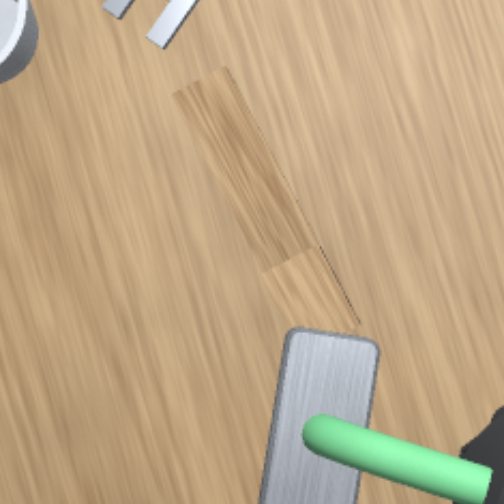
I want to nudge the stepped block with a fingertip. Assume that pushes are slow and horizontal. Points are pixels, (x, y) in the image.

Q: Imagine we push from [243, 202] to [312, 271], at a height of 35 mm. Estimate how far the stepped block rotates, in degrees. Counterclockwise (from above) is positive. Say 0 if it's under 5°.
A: 0
